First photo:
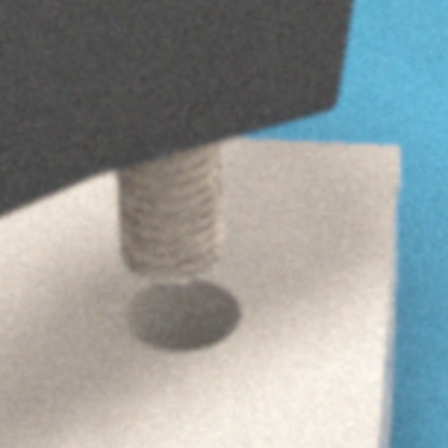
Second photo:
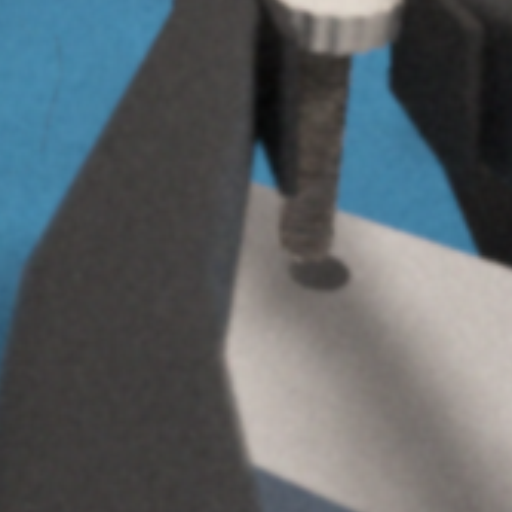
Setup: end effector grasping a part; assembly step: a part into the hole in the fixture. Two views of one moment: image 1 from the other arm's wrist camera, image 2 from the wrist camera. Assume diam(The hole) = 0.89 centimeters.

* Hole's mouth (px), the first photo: [183, 314]
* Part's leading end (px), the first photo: [171, 252]
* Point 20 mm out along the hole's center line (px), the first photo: [175, 101]
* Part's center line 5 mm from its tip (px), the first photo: [169, 202]
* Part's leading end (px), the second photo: [304, 245]
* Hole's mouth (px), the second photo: [319, 271]
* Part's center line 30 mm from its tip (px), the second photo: [323, 67]
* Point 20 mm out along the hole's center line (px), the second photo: [325, 155]
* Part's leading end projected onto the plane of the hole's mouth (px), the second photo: [303, 270]
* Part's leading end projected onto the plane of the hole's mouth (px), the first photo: [173, 296]

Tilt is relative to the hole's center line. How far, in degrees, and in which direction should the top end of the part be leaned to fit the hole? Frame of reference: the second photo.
2.7° to the left

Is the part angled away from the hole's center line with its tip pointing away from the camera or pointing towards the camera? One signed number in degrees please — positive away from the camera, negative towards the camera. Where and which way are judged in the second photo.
+1.0
